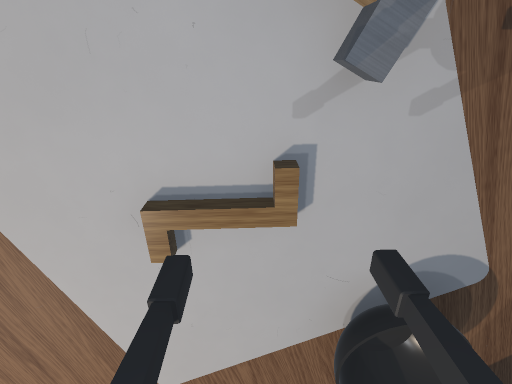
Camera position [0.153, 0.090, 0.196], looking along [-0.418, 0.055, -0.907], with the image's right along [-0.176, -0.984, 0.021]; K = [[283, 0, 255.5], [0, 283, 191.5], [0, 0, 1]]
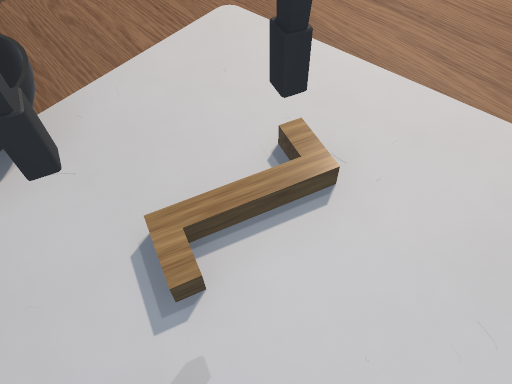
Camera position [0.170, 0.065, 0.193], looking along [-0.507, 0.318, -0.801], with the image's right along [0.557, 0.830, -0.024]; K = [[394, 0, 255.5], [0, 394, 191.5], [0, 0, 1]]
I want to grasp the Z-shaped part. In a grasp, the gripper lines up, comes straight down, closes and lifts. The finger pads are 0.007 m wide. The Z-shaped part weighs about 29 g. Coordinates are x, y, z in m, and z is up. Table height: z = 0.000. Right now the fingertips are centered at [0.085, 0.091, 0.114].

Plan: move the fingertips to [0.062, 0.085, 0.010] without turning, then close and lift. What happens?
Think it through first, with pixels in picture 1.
Open fingertips: [235, 194] and [323, 192]
Their height above the table: 0.010 m
Way in: clear.
The fingers overlap it by 0.007 m from their tips.
Width at the pads: 0.016 m
Once gripped, the pads press on it head-on.
Weight: about 29 g
Center of mass: [220, 213], 0.051 m horizontally from the middle of where it's gripped
The pads can hold that.
Answer: It's held firmly, and lifts cleanly.
